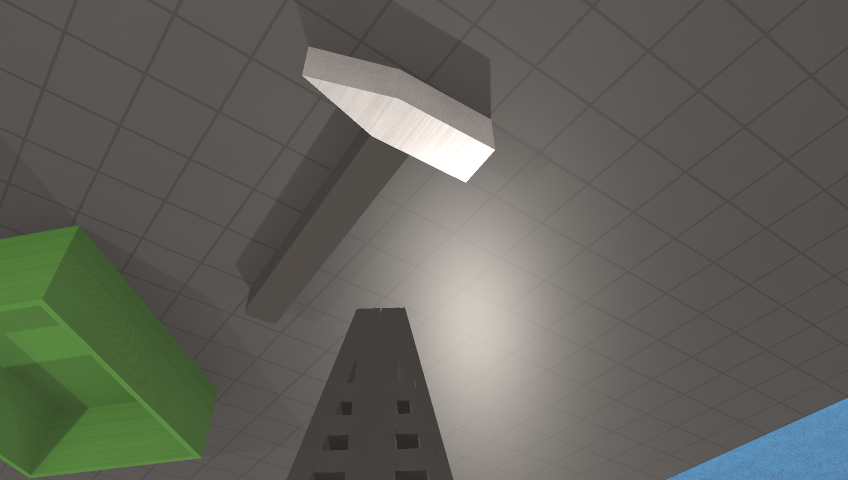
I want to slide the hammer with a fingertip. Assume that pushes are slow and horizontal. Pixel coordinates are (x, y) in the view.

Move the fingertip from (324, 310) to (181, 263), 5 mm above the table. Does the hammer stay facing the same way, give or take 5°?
No
